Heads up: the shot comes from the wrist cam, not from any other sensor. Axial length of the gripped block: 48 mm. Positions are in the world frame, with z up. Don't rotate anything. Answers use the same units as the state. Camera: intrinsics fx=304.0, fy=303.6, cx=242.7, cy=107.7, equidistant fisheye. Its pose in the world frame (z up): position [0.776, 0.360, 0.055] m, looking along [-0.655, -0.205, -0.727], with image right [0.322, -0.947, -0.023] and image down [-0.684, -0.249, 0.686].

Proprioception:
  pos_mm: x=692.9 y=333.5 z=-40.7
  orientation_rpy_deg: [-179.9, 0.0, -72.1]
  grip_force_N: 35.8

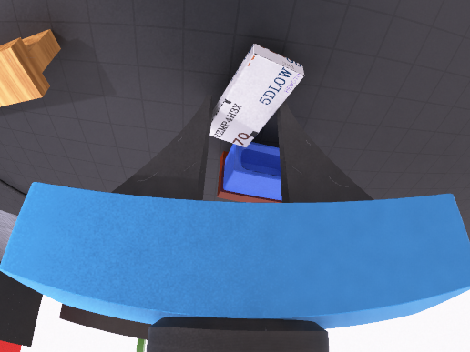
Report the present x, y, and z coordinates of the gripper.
x=692.9 y=333.5 z=-40.7
